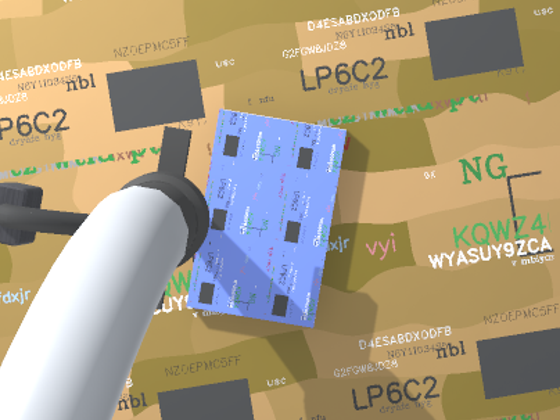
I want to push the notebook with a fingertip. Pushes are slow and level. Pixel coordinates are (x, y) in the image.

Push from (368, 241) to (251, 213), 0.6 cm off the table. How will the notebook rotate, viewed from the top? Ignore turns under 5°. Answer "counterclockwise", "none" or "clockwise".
none
